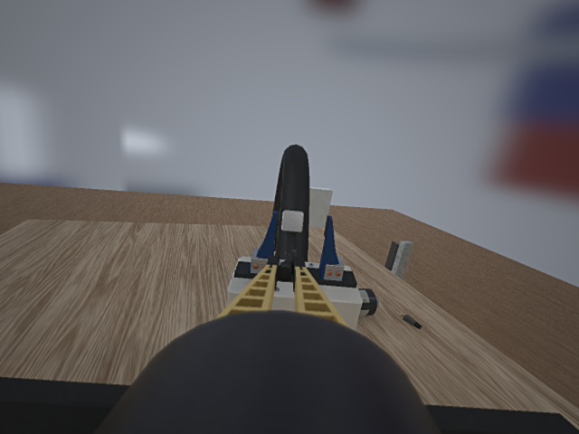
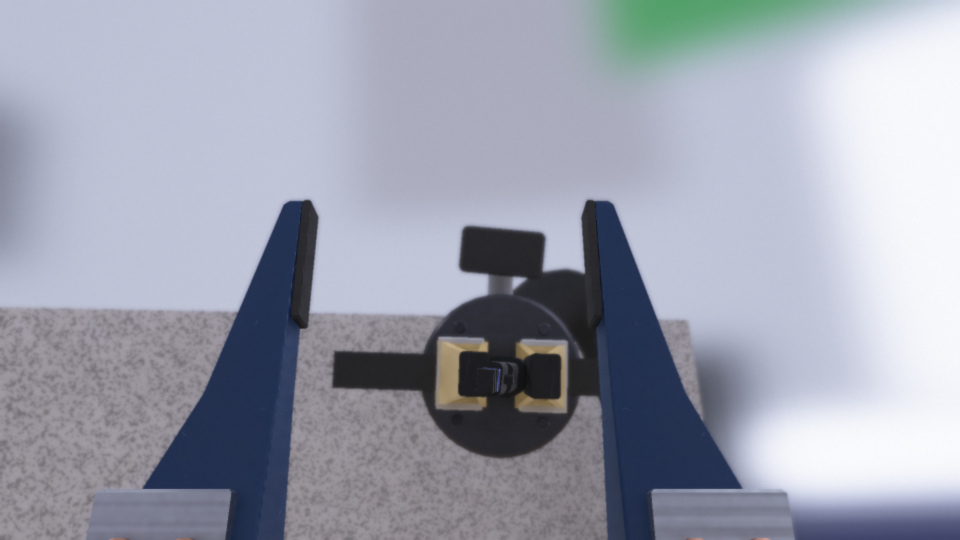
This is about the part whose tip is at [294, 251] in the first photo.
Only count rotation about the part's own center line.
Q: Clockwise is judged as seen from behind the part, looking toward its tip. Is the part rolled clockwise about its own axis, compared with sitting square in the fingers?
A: No
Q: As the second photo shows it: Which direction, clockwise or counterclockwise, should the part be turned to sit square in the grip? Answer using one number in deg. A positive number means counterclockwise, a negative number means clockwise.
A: 4
